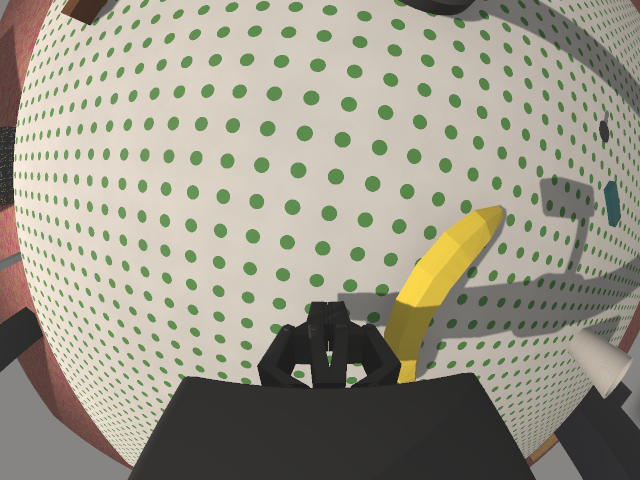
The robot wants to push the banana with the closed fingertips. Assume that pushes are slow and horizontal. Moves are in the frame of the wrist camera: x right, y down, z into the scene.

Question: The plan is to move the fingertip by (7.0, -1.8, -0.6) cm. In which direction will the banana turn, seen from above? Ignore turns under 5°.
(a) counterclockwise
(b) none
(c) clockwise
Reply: c
